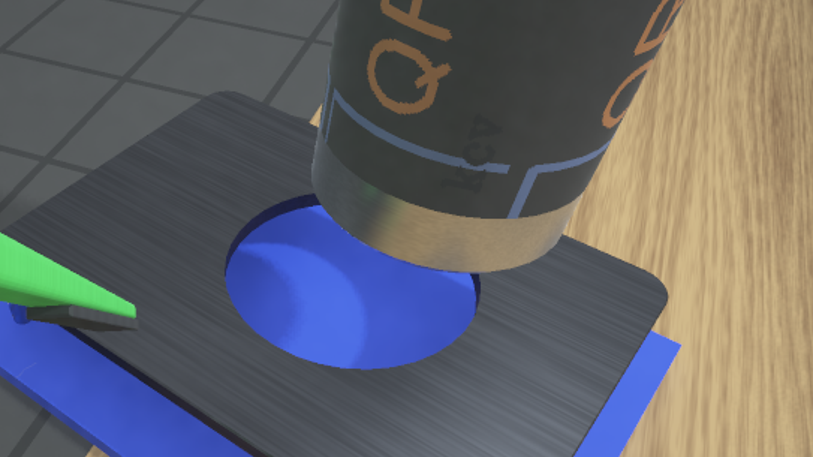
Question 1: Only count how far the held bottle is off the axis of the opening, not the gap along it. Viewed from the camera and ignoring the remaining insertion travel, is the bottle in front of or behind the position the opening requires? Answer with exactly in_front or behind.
in_front

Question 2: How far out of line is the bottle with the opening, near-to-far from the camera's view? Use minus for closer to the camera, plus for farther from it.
-2.0 mm

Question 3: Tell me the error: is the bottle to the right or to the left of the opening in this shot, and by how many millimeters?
To the right, 13.3 millimeters

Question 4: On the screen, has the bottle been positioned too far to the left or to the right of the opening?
It has been positioned too far to the right.

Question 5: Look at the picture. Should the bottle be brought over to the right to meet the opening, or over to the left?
left

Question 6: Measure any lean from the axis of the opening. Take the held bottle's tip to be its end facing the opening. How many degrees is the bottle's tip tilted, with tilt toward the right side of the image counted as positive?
-3.2°

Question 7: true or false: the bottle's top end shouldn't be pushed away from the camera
true

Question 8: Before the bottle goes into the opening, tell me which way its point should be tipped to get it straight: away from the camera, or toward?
Away
